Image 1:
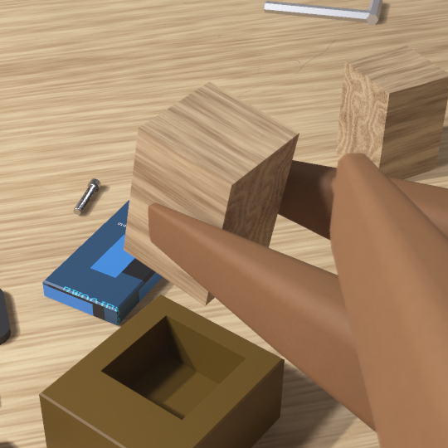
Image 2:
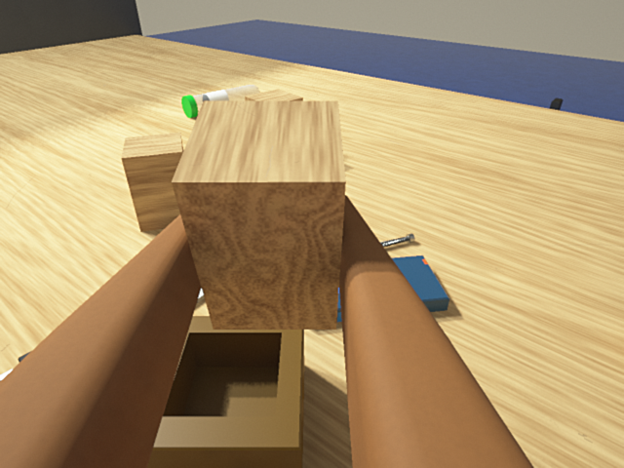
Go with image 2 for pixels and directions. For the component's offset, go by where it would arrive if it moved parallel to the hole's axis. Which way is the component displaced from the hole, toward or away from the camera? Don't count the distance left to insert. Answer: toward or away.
away

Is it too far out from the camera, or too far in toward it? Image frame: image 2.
Too far out from the camera, 0.8 mm.

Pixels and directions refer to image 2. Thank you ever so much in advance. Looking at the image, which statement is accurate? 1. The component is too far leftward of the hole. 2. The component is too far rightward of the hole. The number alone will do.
2

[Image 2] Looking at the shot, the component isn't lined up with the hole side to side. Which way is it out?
Right

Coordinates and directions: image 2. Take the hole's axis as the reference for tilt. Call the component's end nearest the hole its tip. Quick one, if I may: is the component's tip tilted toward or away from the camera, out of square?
Away

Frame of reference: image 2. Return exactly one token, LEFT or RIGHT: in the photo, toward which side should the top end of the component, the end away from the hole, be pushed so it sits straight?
RIGHT

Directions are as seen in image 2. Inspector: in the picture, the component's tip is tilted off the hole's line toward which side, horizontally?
Right
